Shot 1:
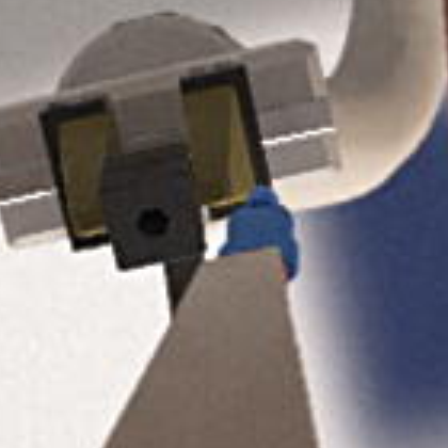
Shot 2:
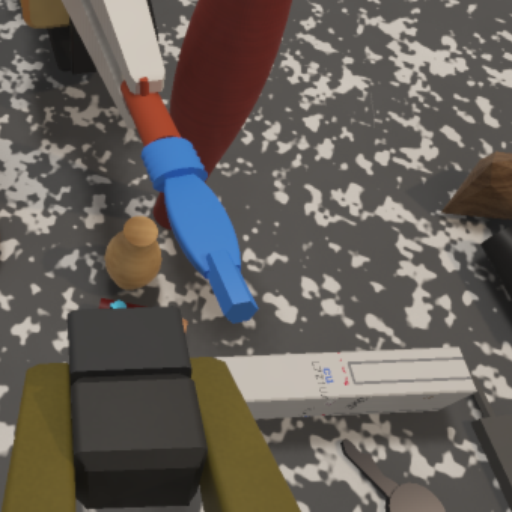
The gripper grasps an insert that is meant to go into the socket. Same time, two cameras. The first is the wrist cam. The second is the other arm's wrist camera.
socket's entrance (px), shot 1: [153, 223]
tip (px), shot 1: [263, 199]
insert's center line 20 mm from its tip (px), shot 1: [260, 224]
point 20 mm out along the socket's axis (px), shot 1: [154, 261]
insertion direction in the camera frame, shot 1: [-0.10, -0.30, 0.95]
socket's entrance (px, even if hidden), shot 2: [121, 336]
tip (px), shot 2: [241, 312]
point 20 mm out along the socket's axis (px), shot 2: [110, 242]
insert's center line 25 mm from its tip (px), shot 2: [197, 217]
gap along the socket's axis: 4 mm
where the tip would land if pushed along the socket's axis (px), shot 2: [247, 335]
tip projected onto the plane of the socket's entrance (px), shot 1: [260, 192]
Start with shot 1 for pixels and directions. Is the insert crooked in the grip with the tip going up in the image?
no
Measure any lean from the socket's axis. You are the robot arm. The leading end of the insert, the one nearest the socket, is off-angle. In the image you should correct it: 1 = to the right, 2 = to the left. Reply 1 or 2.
2
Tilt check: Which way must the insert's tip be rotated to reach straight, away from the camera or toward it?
The tip must be rotated 7° toward the camera.
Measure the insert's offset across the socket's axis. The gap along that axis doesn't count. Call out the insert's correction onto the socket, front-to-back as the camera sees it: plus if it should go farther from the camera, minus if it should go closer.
+2 mm
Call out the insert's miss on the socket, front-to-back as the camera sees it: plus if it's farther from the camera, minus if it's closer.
-2 mm
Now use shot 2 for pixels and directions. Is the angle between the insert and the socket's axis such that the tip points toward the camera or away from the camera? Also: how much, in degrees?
toward, 6 deg
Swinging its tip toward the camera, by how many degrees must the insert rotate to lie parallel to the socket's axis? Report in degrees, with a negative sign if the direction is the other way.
-6
